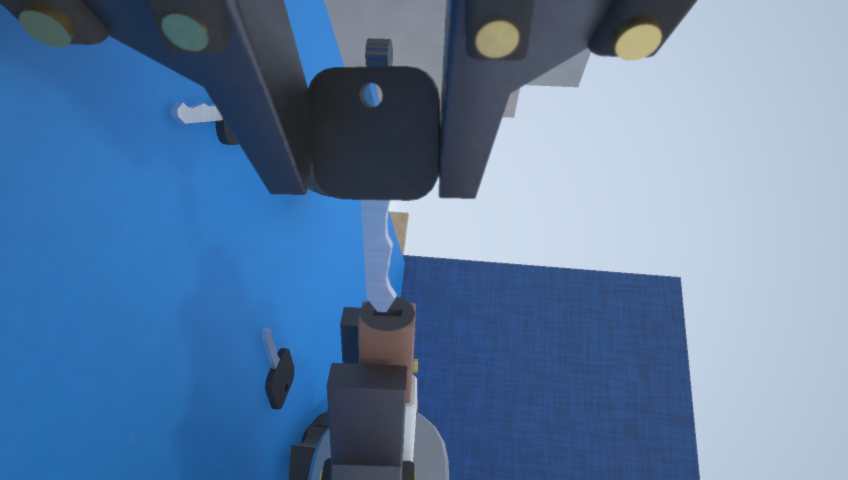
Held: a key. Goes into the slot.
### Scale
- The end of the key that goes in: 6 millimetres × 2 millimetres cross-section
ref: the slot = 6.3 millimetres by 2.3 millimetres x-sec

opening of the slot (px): (387, 312)
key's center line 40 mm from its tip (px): (373, 106)
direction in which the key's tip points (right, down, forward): [0.01, 0.95, 0.32]
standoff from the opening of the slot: 5.5 mm
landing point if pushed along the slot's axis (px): (382, 329)
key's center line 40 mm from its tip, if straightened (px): (385, 114)
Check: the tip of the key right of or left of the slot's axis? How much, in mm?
left, 1.0 mm
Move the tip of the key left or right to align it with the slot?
right
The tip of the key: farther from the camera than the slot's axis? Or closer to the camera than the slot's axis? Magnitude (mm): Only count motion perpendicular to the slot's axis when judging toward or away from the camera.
closer, 5.6 mm
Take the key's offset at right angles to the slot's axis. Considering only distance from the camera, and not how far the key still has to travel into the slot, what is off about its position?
It is too close to the camera
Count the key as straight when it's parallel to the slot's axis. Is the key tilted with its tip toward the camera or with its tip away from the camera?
It's tilted 12.3° with its tip toward the camera.
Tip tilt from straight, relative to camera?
12.3° toward the camera.
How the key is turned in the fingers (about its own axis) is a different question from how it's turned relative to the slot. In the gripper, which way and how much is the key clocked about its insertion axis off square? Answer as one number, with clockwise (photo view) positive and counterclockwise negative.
7.1°
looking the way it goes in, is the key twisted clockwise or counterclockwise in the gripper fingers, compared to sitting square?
clockwise
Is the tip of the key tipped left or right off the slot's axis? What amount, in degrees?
right, 3.0 degrees
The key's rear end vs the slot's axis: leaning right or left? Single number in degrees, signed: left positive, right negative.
3.0
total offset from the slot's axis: 5.7 mm
